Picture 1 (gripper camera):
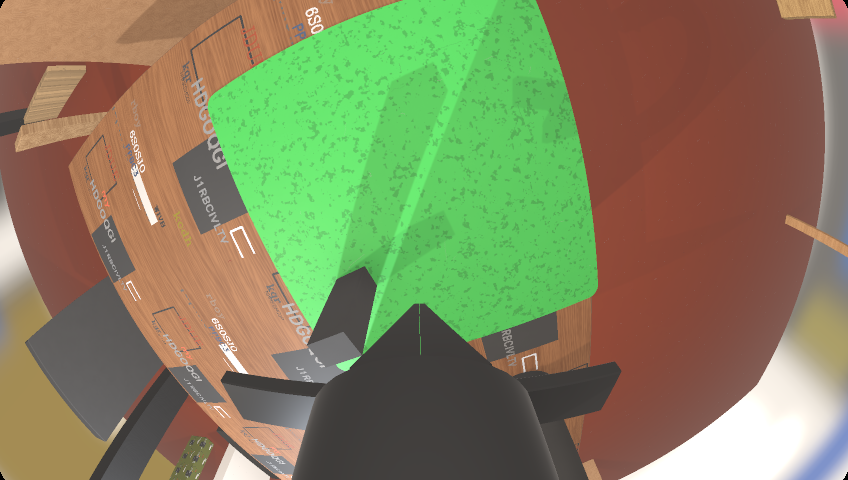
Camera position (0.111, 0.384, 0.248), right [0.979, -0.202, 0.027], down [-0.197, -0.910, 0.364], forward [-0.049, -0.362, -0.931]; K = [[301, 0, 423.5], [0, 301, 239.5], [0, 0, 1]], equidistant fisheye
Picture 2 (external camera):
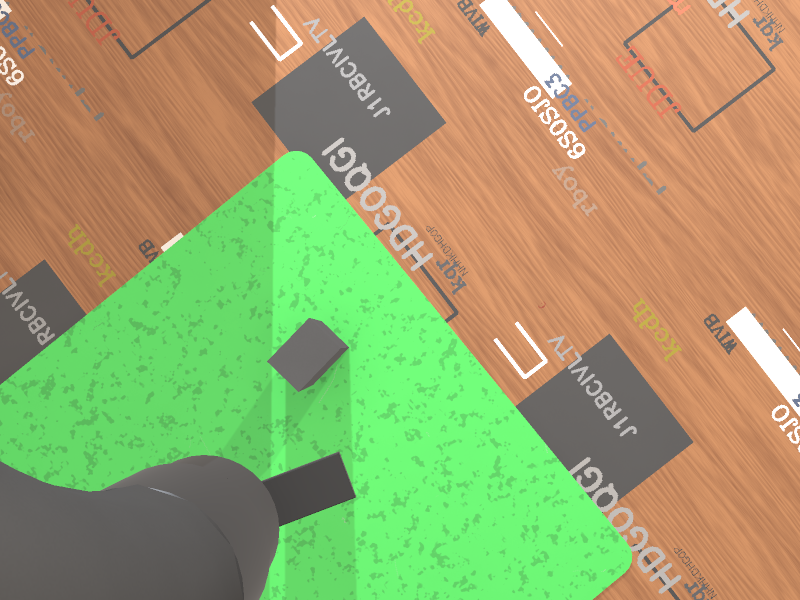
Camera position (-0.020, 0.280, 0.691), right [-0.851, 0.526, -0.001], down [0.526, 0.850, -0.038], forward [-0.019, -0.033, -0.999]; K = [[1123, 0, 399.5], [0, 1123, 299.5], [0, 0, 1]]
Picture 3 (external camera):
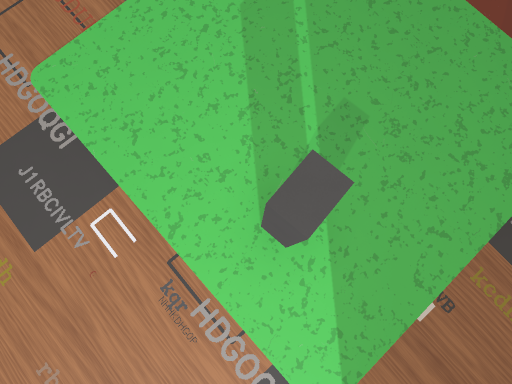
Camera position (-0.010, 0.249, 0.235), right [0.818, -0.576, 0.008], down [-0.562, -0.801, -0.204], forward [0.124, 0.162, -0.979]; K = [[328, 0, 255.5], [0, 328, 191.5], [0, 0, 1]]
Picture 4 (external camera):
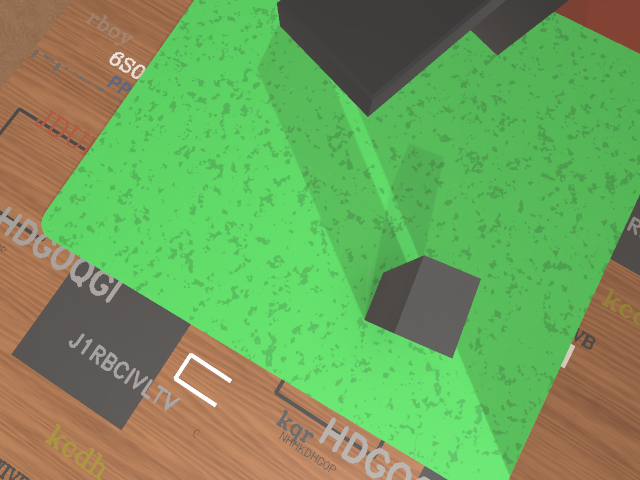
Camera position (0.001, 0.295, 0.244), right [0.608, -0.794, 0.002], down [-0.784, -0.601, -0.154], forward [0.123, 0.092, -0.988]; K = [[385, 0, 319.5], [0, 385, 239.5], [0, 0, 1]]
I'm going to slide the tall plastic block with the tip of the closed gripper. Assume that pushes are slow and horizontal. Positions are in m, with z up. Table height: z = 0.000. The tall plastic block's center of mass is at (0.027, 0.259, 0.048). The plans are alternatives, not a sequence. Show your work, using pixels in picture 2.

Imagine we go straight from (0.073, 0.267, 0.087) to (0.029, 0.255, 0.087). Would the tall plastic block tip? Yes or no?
Center of mass: (311, 353)
Path: (239, 413) to (298, 352)
The push is 0.087 m up, and the edge of the base is 0.016 m past the center of mass.
Tipping takes table friction over about 0.2, and most tables have more.
Answer: Yes

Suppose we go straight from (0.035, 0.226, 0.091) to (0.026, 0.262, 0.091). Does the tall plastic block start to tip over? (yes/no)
Center of mass: (311, 353)
Path: (259, 310) to (309, 358)
The push is 0.091 m up, and the edge of the base is 0.012 m past the center of mass.
Tipping takes table friction over about 0.1, and most tables have more.
Answer: yes
